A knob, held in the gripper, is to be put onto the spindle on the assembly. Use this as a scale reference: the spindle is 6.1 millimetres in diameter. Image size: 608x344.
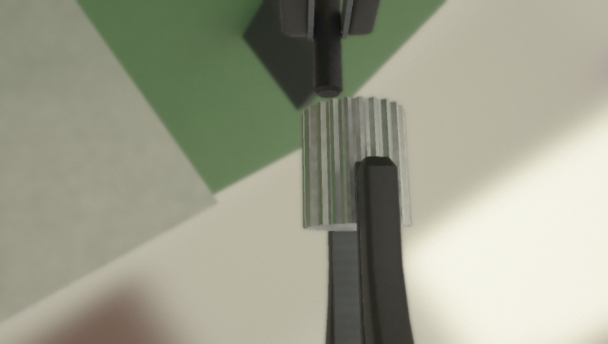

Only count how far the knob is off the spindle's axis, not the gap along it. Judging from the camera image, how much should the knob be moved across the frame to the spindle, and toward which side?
4.8 mm toward the left
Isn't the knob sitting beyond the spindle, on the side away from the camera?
Yes
